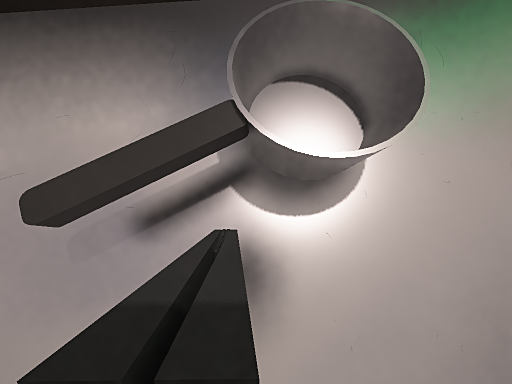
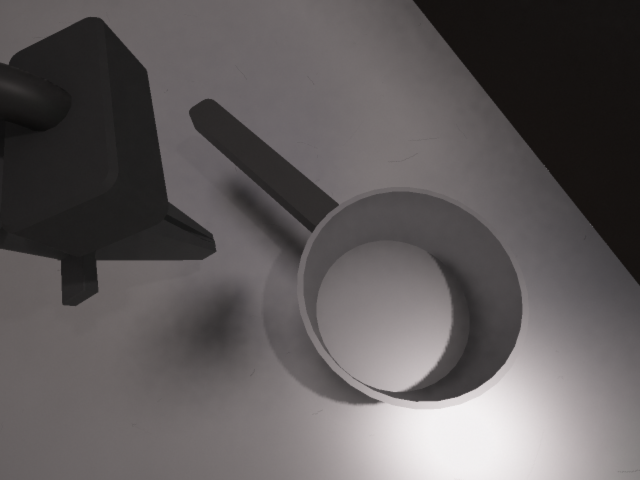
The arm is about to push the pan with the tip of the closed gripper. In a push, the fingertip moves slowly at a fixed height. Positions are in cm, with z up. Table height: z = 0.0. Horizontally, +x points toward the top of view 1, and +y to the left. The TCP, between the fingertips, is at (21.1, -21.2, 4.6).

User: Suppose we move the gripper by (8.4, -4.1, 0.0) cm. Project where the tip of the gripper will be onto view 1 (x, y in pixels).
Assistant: (291, 113)

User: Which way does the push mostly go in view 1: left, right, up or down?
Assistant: up

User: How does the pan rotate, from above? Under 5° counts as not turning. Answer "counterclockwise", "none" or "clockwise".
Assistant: none

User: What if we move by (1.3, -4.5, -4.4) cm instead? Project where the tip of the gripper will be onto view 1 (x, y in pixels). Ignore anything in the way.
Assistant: (291, 224)

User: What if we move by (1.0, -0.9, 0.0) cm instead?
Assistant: (243, 220)
